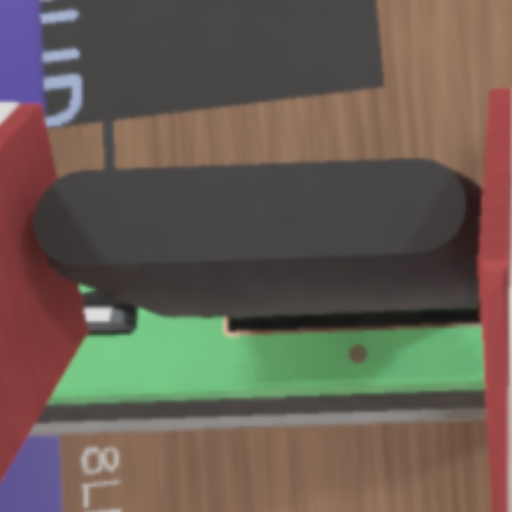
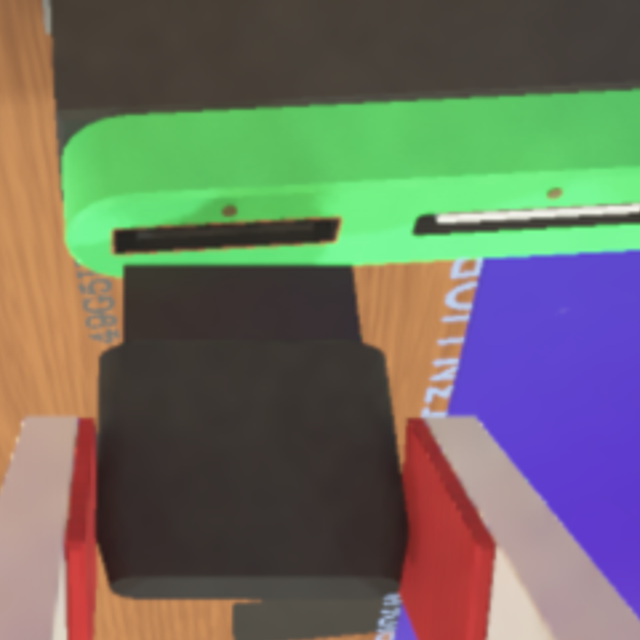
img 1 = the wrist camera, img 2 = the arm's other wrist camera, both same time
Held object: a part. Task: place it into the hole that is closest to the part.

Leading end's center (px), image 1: [340, 289]
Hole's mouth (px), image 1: [359, 303]
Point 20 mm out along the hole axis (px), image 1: [311, 275]
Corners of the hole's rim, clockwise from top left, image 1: [228, 284], [491, 274], [492, 322], [226, 332]
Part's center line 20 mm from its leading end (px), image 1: [304, 258]
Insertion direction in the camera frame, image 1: [0.06, 0.25, 0.97]
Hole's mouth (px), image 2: [226, 235]
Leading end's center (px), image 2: [236, 273]
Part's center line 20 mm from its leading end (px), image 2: [244, 416]
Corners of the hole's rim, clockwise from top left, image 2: [113, 229], [340, 217], [334, 241], [114, 254]
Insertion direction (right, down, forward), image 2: [-0.07, -0.82, 0.57]
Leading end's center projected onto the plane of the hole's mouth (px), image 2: [231, 239]
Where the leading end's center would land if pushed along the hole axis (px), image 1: [352, 296]

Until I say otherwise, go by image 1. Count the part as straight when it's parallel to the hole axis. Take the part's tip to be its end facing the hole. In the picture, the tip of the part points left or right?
left

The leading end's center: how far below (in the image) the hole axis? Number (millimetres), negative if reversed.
-0.7
